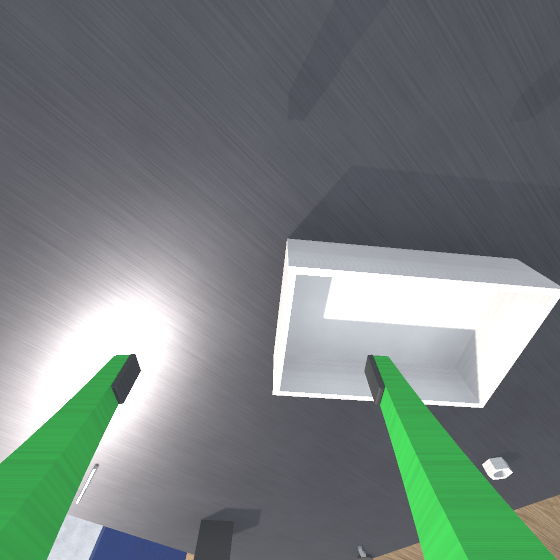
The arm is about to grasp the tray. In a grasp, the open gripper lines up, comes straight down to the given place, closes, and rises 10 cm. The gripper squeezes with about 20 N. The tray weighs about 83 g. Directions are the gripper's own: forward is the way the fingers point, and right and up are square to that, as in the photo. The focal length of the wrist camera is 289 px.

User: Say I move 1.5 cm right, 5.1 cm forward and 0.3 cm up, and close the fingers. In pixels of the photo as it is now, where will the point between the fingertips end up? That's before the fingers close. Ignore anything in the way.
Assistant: (287, 287)

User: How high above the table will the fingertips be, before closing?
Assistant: 2.2 cm

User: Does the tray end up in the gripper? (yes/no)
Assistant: yes

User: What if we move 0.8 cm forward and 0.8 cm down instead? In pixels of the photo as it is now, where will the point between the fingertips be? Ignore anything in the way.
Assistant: (254, 361)

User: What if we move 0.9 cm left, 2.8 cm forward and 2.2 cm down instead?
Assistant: (241, 351)

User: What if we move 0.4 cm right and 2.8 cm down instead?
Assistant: (264, 407)
